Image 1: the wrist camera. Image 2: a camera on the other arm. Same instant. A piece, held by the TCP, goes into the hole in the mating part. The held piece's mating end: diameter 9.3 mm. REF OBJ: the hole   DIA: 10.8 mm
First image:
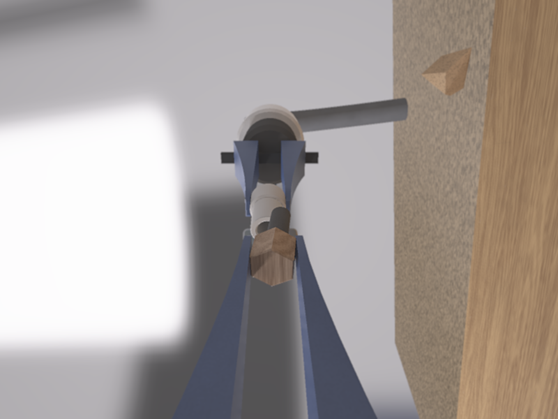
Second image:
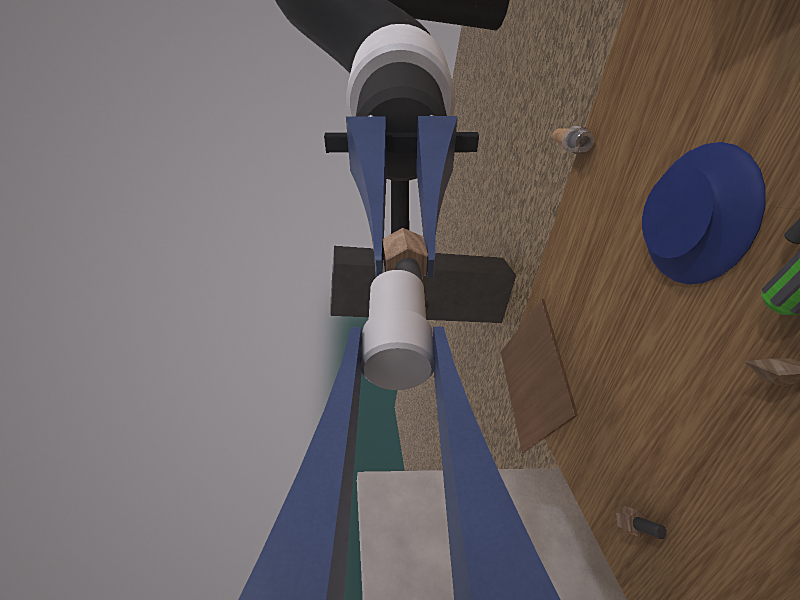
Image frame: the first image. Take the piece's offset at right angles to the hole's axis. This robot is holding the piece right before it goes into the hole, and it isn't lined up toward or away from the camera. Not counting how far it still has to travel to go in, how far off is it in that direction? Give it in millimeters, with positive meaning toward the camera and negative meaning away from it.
+12.8 mm
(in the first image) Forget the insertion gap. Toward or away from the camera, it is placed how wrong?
Too much toward the camera
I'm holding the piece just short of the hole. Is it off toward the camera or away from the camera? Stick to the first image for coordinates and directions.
It's off toward the camera.
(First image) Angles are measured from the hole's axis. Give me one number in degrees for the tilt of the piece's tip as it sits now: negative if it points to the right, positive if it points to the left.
-7°
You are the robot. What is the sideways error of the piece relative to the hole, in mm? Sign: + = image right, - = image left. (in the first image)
+6.7 mm
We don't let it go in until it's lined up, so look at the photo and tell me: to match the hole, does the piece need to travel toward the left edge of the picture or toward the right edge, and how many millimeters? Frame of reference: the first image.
Toward the left edge, 6.7 mm
